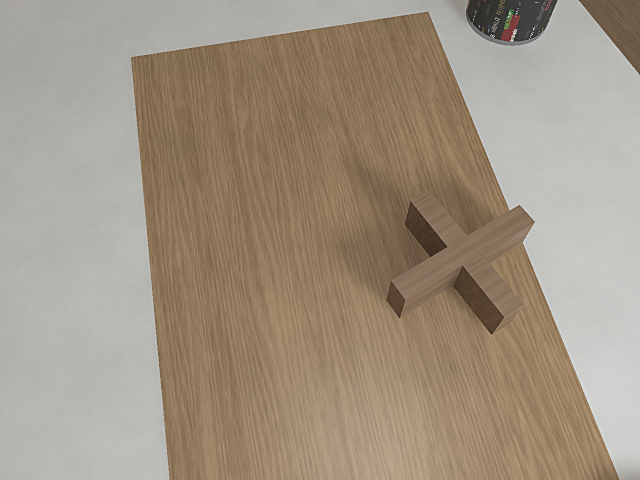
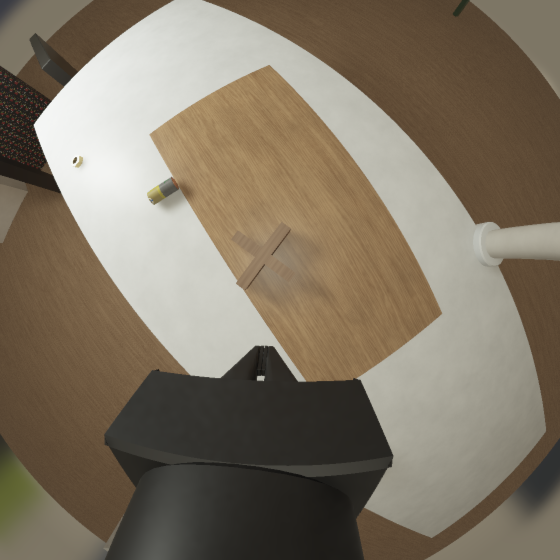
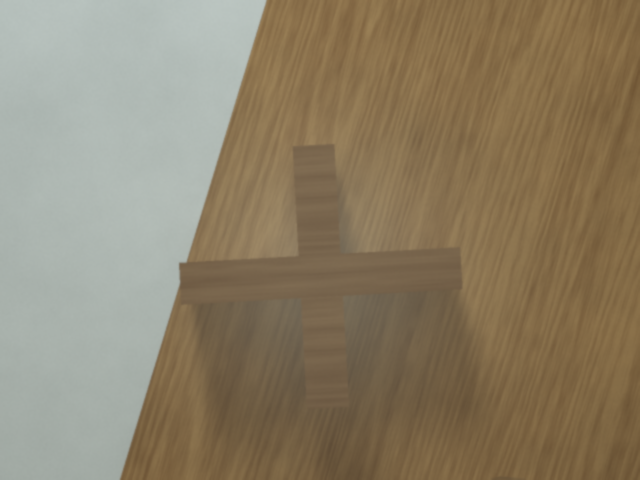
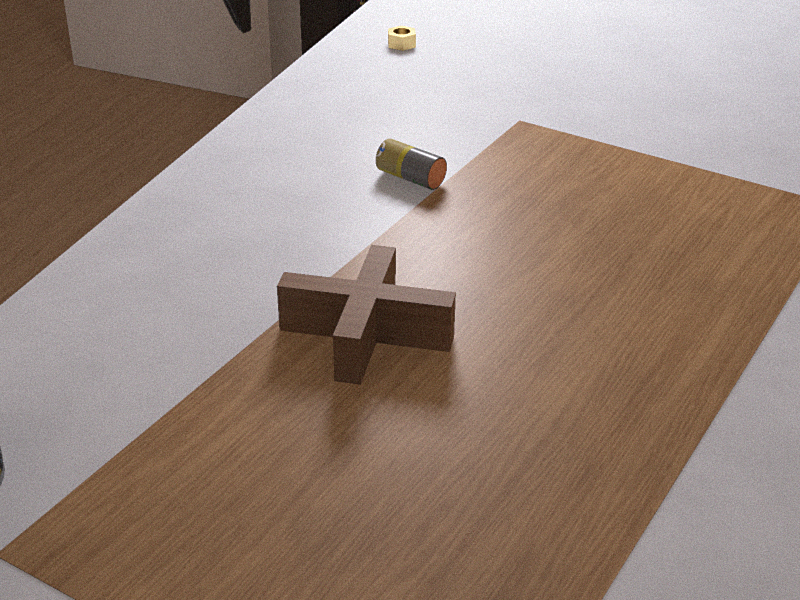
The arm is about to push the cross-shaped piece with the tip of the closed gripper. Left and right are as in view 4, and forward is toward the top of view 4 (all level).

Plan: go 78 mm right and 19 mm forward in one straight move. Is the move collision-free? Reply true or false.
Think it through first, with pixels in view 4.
Path of the gripper's tip: [243, 28] to [399, 14]
Height above the table: 220 mm to 220 mm
Nothing is in the way.
Answer: true
